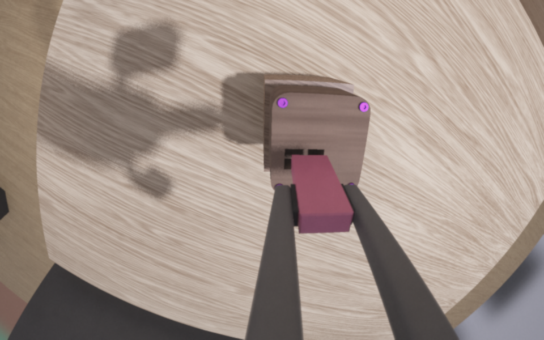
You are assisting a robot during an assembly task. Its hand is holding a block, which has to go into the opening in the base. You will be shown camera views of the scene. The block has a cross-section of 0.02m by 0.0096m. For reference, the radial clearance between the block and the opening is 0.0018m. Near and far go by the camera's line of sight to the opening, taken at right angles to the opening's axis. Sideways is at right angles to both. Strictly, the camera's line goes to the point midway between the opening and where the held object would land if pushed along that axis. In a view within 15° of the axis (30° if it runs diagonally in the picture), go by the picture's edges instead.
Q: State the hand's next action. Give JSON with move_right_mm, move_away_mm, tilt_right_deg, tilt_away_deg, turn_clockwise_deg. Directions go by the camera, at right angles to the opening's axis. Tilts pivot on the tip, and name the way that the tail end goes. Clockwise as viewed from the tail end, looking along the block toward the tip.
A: {"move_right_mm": -1.9, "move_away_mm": -0.3, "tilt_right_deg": 3, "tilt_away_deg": 1, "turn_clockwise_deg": 2}
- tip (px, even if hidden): (308, 162)
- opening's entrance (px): (304, 159)
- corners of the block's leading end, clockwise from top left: (292, 155), (325, 155), (324, 169), (292, 169)
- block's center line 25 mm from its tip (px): (315, 184)
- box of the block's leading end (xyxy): [292, 155, 325, 169]
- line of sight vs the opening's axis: 25 deg
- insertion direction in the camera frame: [-0.06, -0.43, 0.90]
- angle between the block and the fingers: 0 deg
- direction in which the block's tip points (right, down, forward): [0.00, -0.43, 0.90]
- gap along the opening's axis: 5.6 mm
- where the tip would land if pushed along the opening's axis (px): (307, 158)
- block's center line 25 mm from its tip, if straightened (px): (318, 183)
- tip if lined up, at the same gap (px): (305, 163)
